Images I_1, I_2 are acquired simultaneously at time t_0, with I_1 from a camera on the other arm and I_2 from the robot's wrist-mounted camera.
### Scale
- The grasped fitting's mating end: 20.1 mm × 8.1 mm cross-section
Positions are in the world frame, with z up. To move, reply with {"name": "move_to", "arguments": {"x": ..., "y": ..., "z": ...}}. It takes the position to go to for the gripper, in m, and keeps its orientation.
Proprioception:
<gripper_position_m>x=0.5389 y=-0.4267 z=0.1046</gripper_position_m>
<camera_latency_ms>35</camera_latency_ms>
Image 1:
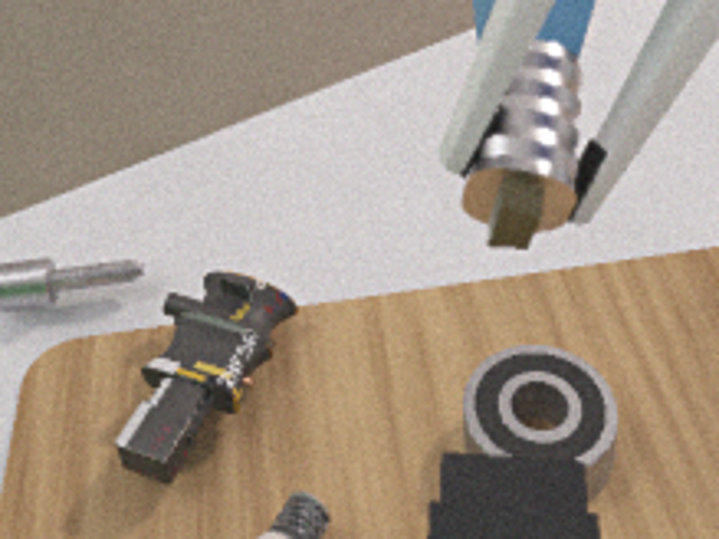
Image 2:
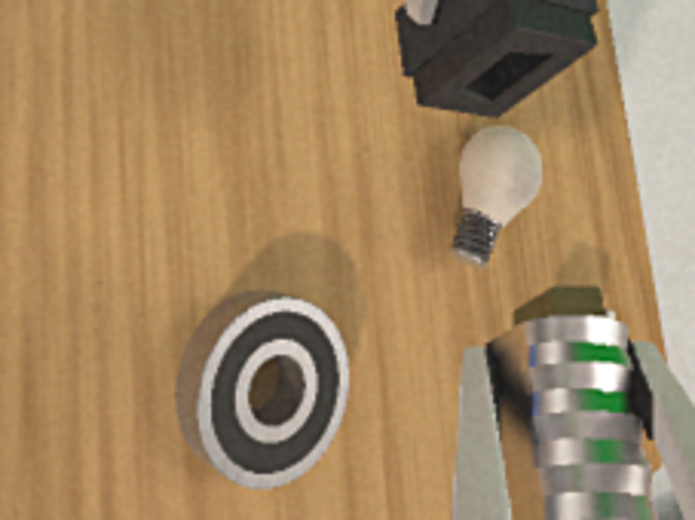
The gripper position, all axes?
x=0.5389 y=-0.4267 z=0.1046
